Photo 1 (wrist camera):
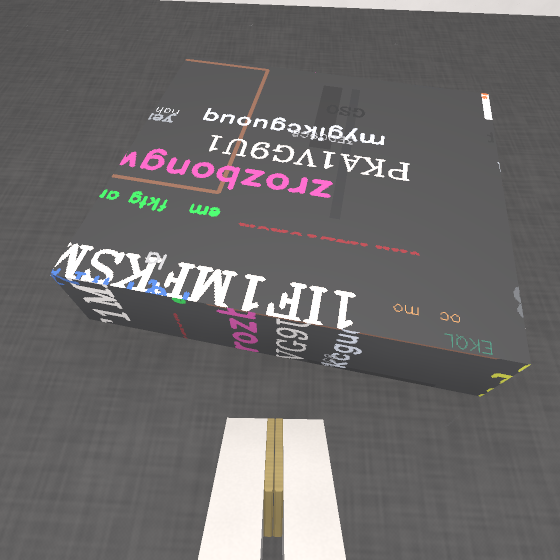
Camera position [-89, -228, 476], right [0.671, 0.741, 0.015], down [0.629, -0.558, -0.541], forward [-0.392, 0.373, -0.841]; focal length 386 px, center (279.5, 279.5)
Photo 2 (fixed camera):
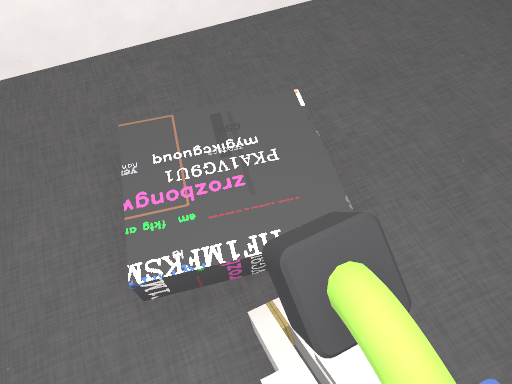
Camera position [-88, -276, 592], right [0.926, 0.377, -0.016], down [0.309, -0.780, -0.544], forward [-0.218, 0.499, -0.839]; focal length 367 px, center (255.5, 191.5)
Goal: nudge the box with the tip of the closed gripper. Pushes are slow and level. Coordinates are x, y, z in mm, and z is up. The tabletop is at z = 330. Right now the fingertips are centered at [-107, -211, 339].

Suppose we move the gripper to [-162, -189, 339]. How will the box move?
It slides, and turns clockwise by about 10° (seen from above).
